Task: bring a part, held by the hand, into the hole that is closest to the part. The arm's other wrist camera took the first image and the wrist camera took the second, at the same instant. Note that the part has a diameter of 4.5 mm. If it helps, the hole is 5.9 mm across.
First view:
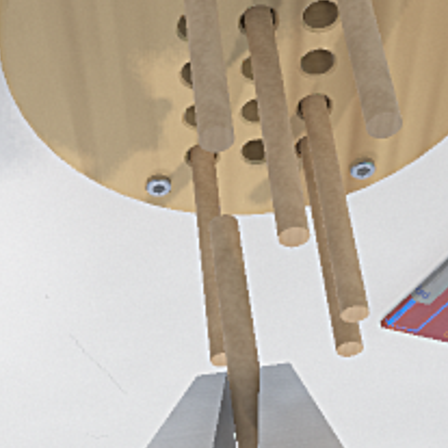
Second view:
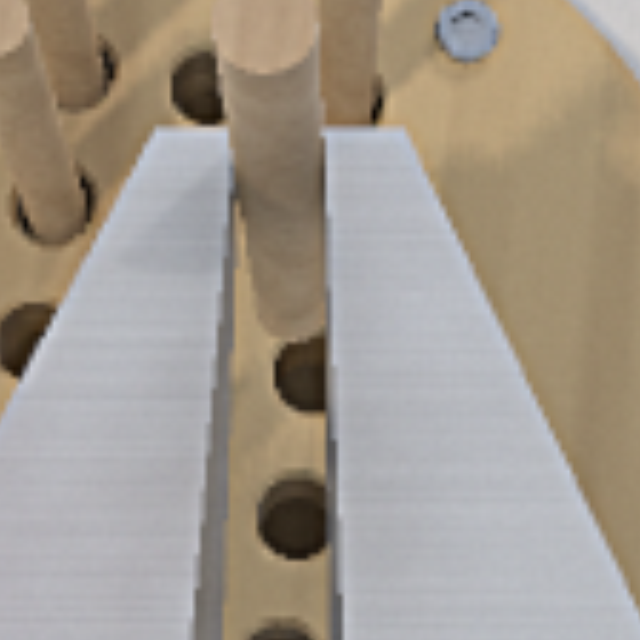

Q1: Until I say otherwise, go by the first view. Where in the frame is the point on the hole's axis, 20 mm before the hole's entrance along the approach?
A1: (207,159)
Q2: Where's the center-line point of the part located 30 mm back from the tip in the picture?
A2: (247,396)
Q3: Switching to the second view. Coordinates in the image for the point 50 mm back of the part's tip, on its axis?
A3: (269,68)
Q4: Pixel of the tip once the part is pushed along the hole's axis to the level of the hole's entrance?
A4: (292,406)
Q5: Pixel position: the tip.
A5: (292,304)
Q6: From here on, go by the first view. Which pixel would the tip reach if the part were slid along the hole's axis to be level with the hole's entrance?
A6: (204,62)
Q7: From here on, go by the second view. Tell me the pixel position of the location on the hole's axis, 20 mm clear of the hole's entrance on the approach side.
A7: (314,317)
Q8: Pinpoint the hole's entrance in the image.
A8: (313,372)
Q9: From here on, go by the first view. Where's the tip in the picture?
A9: (223,224)
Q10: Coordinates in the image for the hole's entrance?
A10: (198,74)
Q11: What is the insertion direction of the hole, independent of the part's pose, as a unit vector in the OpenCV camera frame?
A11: [-0.07, -0.82, 0.57]
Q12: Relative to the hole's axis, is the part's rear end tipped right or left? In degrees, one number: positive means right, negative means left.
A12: +1
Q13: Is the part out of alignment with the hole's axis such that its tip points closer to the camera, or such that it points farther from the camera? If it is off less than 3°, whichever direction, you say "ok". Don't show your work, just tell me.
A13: ok
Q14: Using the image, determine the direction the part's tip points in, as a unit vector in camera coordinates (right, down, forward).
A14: [-0.09, -0.82, 0.57]
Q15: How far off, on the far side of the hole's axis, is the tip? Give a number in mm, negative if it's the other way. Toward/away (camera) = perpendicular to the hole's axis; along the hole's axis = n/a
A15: -2.5
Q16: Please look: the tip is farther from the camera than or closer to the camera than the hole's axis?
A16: closer
